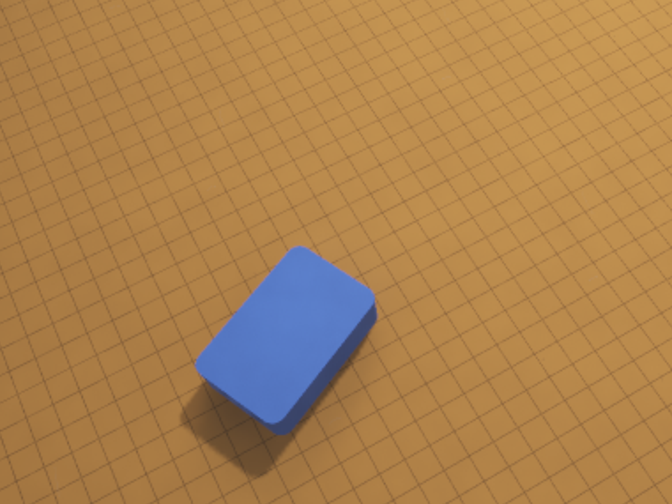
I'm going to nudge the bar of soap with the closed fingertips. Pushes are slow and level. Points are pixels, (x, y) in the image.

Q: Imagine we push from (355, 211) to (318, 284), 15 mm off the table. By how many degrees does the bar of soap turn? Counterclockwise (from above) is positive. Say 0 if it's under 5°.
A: 0
